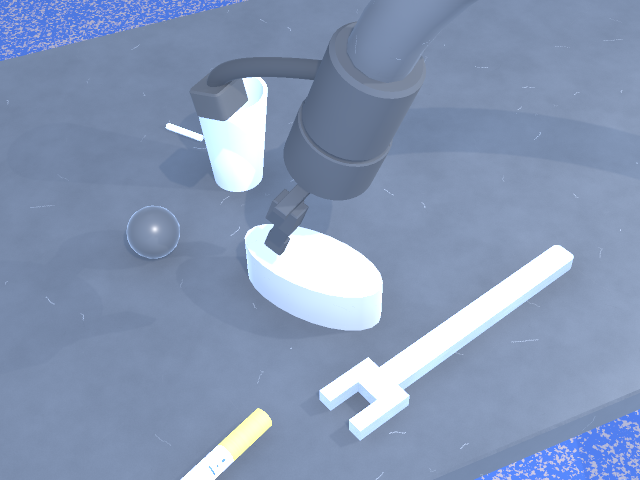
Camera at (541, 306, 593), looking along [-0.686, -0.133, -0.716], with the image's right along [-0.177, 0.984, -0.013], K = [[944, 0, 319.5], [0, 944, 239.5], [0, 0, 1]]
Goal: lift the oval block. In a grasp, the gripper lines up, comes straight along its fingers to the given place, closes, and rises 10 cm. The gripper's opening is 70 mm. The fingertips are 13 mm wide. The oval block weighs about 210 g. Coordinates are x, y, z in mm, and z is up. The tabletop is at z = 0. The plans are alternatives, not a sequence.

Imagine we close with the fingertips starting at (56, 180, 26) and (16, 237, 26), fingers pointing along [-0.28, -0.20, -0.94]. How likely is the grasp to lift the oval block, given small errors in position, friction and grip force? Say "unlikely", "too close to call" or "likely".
unlikely

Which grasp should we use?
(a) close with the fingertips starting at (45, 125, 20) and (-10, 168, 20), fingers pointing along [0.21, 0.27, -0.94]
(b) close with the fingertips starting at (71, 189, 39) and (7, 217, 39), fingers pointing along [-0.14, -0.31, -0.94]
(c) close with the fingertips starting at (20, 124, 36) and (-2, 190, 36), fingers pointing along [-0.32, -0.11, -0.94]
(b)

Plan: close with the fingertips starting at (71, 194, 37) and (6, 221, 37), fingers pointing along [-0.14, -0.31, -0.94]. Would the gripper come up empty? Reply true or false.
false

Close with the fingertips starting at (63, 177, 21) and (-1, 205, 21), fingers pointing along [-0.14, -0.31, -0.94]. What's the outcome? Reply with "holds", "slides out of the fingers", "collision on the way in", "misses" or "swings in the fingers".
holds

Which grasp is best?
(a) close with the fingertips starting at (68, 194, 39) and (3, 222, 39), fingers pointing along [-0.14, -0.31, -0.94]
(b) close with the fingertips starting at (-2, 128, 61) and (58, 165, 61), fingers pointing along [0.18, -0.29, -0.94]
(a)

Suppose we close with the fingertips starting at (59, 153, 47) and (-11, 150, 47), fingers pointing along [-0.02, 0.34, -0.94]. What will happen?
The fingers miss it, and close on air.

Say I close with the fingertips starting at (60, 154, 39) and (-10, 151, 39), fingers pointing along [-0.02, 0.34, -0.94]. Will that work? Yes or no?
No
